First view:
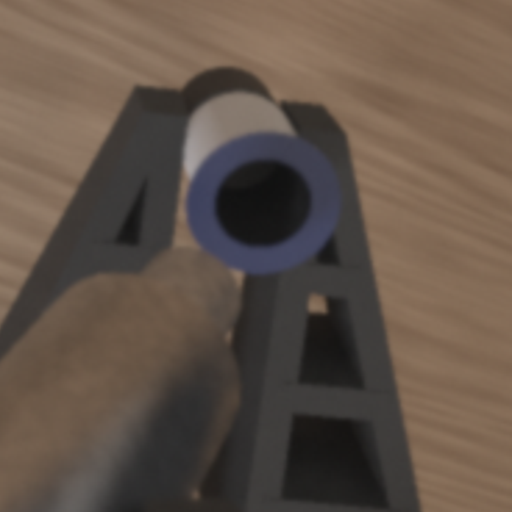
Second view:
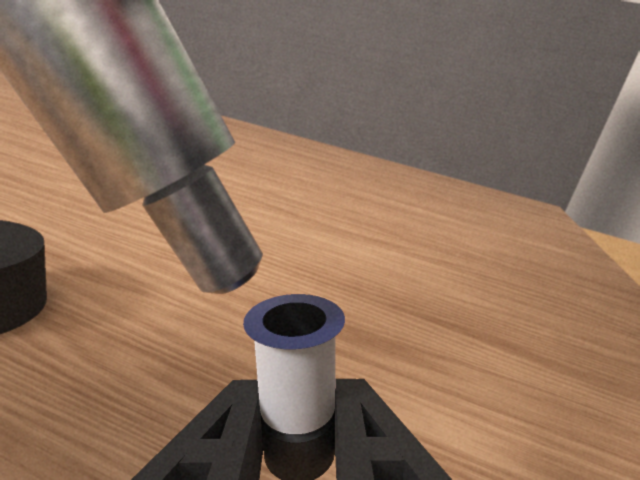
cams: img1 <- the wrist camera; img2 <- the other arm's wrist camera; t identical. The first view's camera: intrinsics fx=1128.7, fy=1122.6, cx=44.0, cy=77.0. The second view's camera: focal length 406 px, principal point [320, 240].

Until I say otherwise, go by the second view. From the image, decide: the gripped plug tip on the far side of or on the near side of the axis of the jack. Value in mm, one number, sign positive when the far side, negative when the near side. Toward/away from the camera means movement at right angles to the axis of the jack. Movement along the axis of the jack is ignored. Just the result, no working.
-3.6

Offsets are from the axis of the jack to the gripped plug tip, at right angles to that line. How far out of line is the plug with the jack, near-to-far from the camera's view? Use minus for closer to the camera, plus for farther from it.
-3.6 mm

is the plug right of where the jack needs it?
no

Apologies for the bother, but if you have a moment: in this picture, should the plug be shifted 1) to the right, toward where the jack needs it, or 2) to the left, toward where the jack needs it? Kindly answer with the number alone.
1

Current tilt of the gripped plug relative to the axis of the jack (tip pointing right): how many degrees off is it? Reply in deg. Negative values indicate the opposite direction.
24.5

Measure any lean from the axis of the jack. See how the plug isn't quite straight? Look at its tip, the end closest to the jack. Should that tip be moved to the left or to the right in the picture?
Left
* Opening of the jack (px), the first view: [262, 203]
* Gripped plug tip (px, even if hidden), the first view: [195, 286]
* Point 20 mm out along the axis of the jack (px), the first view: [311, 313]
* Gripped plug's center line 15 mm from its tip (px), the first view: [132, 376]
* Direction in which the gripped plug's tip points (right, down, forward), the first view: [0.42, -0.28, 0.86]
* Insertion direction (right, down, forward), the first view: [0.01, -0.30, 0.95]
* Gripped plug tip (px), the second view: [236, 278]
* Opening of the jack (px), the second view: [294, 318]
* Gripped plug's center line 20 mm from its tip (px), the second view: [138, 122]
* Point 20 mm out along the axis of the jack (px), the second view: [289, 175]
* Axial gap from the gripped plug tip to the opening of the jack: 8.6 mm
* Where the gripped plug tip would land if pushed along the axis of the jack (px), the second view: [242, 338]
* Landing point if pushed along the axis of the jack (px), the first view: [184, 242]
